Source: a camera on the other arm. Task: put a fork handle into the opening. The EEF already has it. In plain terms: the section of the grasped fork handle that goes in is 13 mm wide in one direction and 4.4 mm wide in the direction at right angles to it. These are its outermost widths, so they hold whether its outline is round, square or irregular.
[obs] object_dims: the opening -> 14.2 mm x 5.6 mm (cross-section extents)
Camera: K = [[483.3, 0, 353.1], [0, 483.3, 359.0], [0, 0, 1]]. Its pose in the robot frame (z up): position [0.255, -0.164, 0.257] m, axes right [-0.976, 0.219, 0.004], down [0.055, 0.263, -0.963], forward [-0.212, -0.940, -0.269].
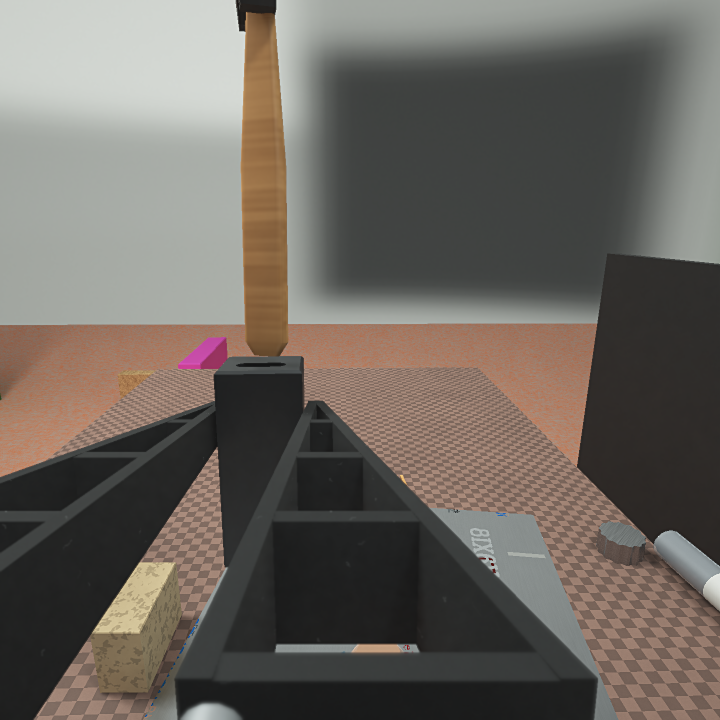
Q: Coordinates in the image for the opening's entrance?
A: [261, 364]

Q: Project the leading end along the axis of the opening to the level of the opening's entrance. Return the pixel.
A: [267, 364]

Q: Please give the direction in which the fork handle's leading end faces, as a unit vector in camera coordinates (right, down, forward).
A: [-0.01, 0.99, 0.16]

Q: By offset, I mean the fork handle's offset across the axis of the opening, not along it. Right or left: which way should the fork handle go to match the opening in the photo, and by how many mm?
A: Left, 1.7 mm

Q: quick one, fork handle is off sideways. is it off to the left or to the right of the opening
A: to the right

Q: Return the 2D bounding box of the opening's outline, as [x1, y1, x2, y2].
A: [236, 362, 285, 367]

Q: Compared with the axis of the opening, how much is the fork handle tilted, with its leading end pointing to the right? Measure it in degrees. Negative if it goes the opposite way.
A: -1

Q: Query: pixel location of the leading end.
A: [266, 355]

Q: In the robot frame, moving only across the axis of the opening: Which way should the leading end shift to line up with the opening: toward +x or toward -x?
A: +x

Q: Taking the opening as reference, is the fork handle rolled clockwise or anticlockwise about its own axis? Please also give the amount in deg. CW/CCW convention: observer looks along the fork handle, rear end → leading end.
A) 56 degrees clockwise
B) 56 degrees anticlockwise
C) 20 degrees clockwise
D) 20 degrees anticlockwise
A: C

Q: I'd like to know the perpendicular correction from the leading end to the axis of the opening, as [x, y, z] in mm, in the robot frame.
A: [1.7, -0.3, 0.0]

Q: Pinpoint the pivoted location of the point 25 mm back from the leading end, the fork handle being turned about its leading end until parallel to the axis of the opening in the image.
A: [263, 266]

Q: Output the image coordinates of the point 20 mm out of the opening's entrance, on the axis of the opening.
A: [258, 294]

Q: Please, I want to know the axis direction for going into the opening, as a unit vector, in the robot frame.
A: [0.01, 0.07, -1.00]

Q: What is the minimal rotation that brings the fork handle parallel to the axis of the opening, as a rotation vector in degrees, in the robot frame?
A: [-2, 1, 0]

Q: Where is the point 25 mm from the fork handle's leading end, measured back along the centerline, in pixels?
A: [265, 266]
